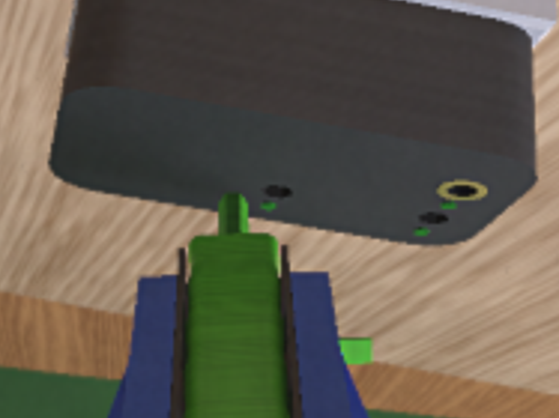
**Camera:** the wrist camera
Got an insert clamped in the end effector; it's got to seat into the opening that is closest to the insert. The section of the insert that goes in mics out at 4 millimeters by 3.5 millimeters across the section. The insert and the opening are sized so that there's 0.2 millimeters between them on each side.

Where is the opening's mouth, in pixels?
(277, 191)
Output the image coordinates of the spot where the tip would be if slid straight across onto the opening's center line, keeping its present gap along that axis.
(276, 204)
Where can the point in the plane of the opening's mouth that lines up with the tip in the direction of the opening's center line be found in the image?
(234, 190)
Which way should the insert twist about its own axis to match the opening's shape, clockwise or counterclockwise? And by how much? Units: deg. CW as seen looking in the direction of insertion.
Unclear from this view: probably between 27° clockwise and 19° counterclockwise. A closer look or another angle would help.
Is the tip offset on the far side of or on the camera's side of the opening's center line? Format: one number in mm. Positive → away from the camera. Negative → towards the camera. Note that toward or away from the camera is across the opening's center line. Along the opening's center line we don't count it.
1.1
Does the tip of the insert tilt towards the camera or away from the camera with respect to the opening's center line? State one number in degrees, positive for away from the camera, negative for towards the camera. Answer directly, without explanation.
35
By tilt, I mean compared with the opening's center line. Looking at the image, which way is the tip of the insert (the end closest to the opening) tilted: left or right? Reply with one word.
left
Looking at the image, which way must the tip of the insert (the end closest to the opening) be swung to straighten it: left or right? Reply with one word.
right
